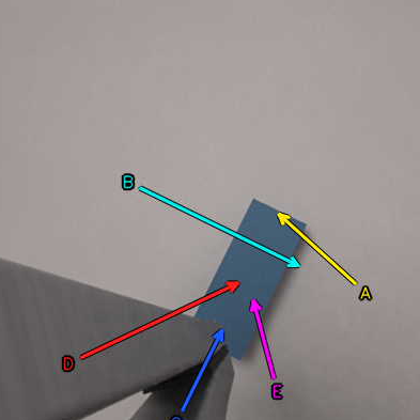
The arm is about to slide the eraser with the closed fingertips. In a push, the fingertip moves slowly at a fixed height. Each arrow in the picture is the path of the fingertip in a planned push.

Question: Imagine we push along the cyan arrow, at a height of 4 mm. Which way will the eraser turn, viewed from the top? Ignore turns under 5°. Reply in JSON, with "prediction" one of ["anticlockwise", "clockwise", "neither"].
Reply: {"prediction": "clockwise"}
